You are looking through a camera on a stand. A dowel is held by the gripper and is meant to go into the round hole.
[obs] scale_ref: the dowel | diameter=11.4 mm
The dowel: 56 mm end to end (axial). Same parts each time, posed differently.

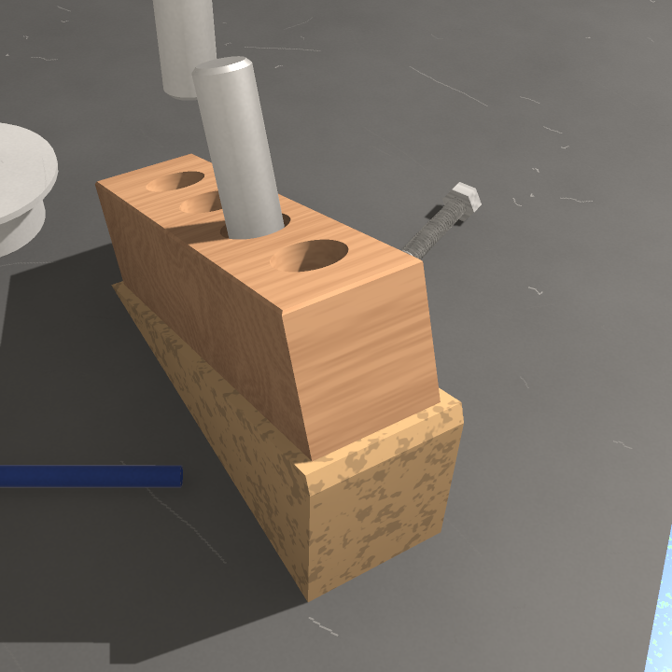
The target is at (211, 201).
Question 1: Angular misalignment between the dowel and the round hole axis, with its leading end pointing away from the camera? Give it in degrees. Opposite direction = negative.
11
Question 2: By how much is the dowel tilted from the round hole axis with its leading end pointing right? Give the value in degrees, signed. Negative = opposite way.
-7
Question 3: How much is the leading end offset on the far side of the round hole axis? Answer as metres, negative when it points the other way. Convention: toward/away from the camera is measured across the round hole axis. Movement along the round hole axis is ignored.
-0.0021
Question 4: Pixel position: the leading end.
(191, 91)
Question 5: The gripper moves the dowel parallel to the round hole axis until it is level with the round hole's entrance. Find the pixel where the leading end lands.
(217, 202)

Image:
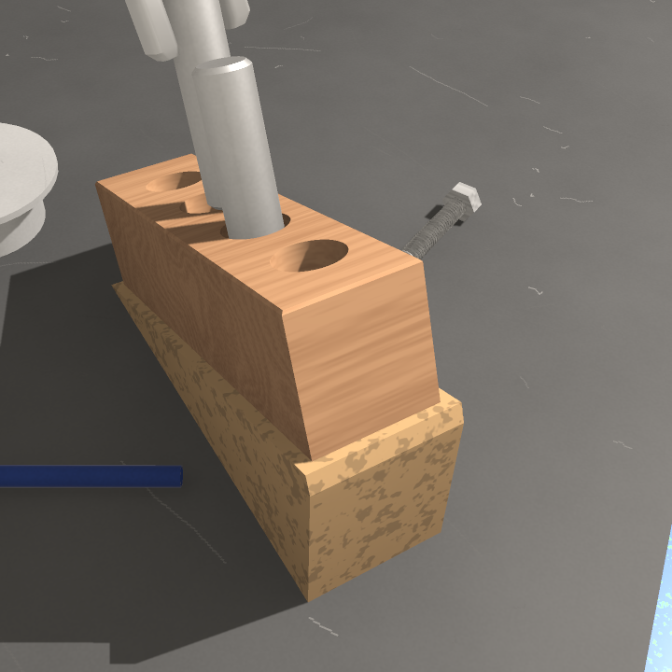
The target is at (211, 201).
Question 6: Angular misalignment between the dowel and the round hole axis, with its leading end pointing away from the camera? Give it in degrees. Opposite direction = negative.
0
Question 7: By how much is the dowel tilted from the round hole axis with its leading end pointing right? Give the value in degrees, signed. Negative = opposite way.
0
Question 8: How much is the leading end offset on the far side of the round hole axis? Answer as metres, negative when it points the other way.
-0.0046
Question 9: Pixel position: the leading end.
(234, 202)
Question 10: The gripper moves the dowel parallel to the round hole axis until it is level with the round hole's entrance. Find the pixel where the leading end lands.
(234, 202)

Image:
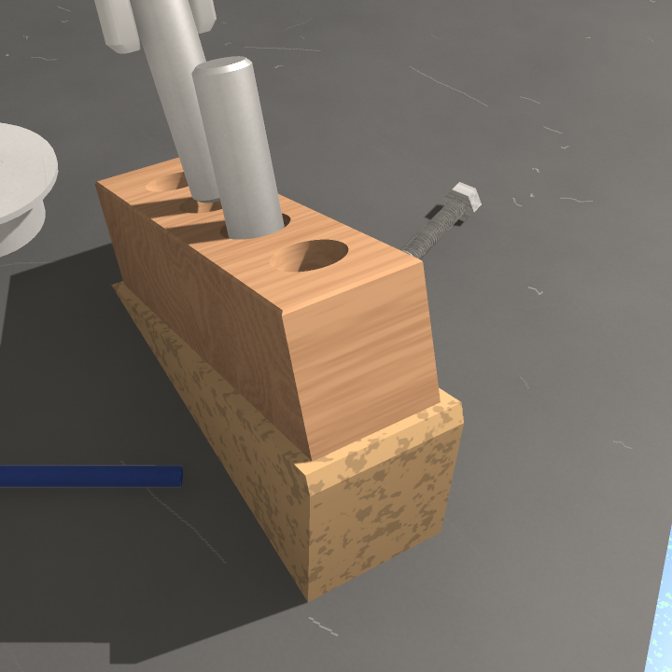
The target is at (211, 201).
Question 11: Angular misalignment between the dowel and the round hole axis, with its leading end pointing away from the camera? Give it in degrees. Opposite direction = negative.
2
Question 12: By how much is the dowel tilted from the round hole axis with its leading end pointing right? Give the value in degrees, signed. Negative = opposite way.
4
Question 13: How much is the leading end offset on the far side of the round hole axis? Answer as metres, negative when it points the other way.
-0.0007
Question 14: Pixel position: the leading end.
(218, 193)
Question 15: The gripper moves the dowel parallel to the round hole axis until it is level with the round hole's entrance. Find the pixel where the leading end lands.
(219, 200)

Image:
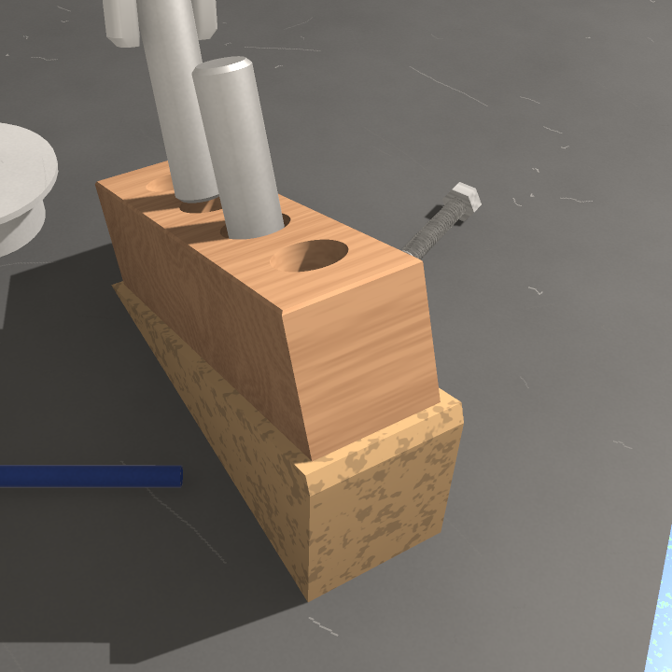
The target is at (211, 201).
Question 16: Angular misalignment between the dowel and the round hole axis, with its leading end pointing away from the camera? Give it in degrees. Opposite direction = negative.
0
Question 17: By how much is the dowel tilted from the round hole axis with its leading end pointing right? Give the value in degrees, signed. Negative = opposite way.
-2
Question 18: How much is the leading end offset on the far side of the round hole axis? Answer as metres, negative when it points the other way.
0.0045
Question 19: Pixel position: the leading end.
(201, 196)
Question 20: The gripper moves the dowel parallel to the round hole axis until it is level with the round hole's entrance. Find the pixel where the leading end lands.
(201, 197)

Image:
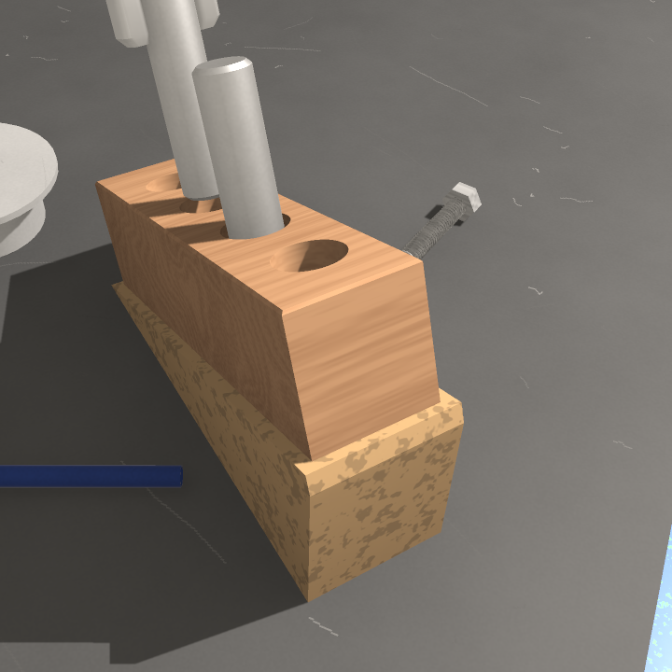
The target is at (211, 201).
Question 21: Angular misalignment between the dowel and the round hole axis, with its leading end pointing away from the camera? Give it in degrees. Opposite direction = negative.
0
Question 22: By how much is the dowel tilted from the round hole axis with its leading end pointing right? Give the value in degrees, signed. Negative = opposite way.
0
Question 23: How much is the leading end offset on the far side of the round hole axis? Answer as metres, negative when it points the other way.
0.0000
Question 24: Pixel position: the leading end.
(209, 193)
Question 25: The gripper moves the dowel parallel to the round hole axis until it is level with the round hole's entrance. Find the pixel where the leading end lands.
(211, 201)

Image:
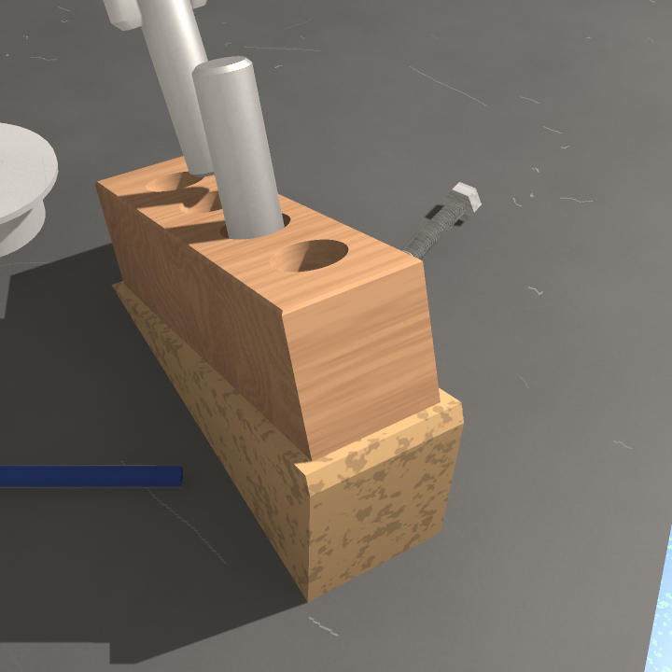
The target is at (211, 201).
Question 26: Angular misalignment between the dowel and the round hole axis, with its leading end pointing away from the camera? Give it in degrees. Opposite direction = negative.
-2
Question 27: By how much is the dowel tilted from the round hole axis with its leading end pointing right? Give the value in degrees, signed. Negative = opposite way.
5
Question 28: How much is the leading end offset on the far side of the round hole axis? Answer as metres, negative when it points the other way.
0.0067
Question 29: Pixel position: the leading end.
(214, 169)
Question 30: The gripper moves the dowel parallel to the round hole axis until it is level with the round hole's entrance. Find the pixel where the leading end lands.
(219, 190)

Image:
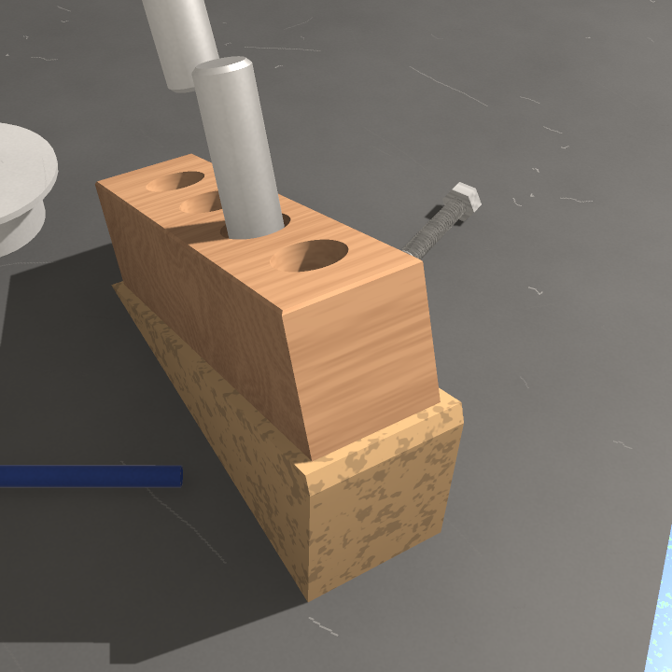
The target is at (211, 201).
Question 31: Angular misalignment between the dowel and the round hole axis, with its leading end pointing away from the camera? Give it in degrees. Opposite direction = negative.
1
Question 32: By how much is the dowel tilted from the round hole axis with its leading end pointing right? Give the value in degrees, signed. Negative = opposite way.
3
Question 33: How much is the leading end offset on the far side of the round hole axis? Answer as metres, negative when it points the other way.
-0.0087
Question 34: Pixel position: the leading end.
(197, 85)
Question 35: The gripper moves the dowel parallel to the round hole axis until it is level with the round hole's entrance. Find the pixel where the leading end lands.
(225, 210)

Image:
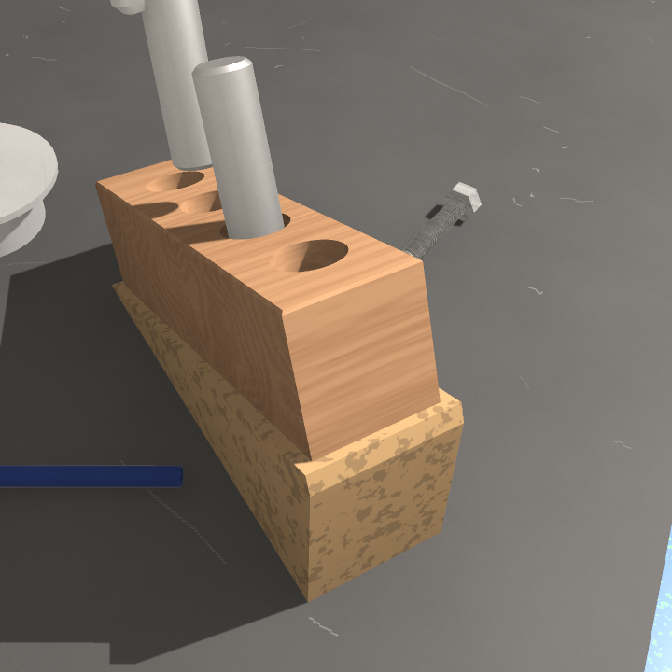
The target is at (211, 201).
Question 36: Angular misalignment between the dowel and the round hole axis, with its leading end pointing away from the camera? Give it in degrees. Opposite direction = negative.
0
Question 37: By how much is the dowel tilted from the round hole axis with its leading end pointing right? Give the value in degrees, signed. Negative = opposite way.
-2
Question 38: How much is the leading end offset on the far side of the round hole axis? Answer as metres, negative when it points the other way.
-0.0013
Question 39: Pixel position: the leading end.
(199, 164)
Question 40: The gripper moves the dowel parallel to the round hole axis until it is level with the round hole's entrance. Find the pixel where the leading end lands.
(209, 203)
